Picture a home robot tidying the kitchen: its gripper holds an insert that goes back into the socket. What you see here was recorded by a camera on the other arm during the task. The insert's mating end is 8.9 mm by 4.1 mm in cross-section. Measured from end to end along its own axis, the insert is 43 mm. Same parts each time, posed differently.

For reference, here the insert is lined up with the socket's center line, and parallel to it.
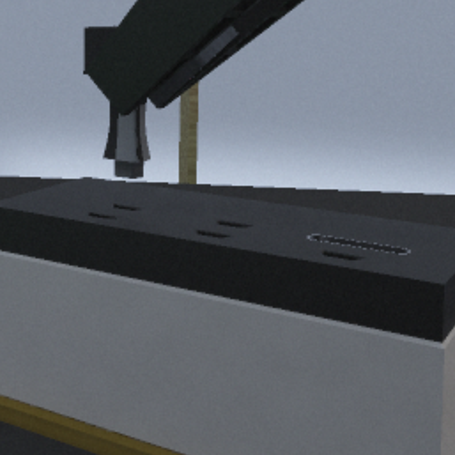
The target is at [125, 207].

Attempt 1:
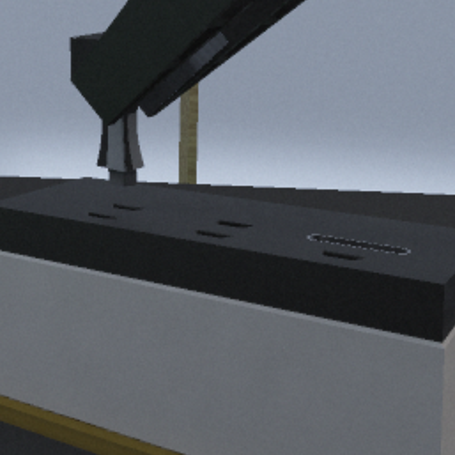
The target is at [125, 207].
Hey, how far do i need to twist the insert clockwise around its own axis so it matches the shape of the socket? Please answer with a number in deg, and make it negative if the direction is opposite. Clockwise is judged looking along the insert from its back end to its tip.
-14

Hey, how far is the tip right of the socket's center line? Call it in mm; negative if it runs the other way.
-2

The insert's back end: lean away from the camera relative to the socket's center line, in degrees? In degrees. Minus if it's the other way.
-5

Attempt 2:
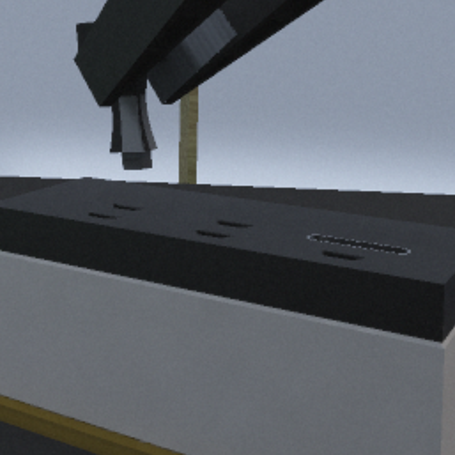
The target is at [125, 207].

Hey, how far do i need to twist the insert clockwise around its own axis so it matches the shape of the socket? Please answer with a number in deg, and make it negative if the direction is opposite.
0

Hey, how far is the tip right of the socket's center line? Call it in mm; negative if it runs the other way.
2

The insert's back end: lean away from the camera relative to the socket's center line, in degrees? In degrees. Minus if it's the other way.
3

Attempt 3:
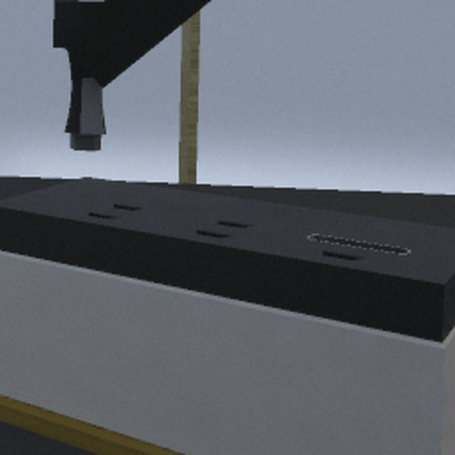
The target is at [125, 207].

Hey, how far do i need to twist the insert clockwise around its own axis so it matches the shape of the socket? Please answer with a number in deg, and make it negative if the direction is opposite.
26

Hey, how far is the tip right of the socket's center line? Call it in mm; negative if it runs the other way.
-12

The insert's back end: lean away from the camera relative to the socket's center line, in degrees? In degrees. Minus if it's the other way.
1
